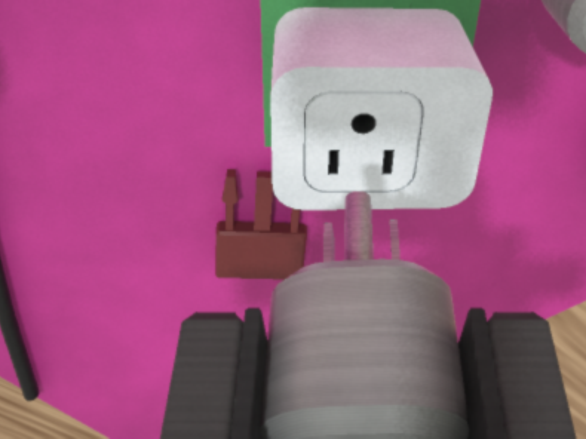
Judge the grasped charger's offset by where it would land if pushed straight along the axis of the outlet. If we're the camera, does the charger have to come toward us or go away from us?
away from us
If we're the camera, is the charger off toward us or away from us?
toward us
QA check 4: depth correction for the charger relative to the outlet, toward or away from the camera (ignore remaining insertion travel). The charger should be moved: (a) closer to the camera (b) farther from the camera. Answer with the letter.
b
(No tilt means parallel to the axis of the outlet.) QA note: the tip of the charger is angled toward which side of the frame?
Right
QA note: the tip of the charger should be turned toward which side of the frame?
Left
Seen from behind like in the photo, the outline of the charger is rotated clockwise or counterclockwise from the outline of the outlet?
counterclockwise
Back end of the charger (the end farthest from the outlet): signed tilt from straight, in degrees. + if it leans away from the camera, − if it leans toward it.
12.6°
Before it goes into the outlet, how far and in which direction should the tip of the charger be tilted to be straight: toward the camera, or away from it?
12.6° away from the camera
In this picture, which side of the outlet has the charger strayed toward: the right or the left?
It has strayed toward the left.
